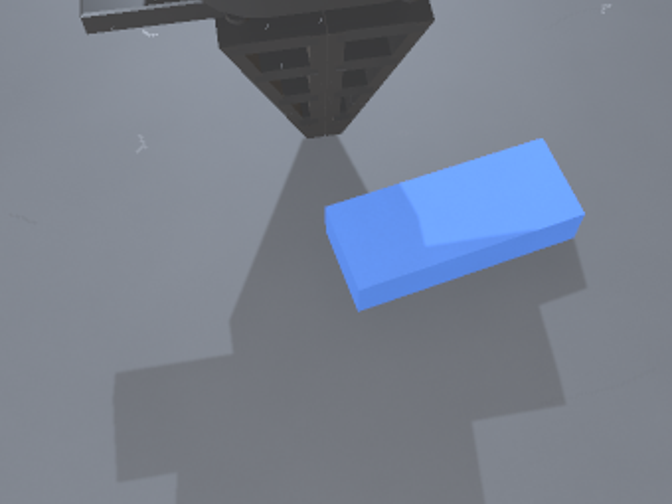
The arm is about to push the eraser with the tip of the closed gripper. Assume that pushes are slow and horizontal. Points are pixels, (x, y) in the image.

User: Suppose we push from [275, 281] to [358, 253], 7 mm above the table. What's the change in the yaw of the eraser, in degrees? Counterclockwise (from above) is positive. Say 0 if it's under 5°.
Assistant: 0
